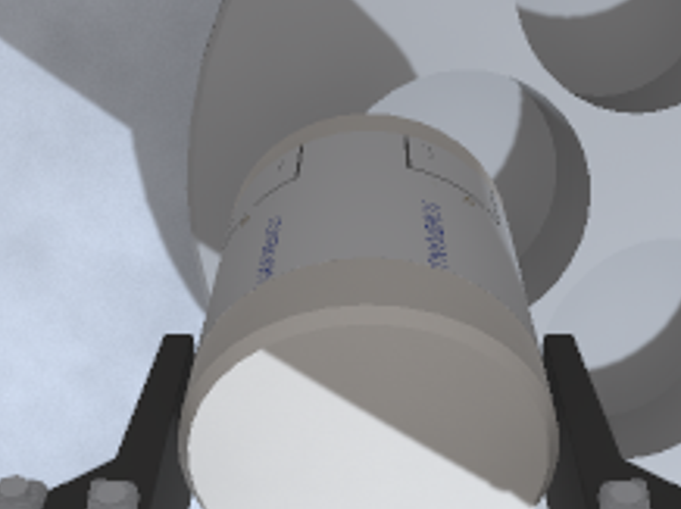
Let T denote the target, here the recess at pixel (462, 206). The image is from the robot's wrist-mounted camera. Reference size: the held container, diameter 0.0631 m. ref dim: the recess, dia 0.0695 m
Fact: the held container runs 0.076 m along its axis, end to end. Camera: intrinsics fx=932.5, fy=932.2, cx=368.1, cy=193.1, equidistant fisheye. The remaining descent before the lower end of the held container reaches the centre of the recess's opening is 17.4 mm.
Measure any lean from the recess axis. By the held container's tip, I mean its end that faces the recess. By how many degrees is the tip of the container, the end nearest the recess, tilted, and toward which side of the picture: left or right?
8° to the right

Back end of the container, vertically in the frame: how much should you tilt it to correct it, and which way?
12°, up

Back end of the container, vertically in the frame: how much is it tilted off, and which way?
12°, down
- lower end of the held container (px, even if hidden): (368, 236)
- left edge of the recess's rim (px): (325, 212)
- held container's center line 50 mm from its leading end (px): (368, 372)
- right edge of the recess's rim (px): (590, 200)
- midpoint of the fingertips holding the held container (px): (368, 386)
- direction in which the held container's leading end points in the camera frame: [0.00, -0.46, 0.89]
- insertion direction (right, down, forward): [-0.14, -0.26, 0.95]
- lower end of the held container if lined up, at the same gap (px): (479, 226)
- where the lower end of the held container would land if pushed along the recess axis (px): (358, 215)
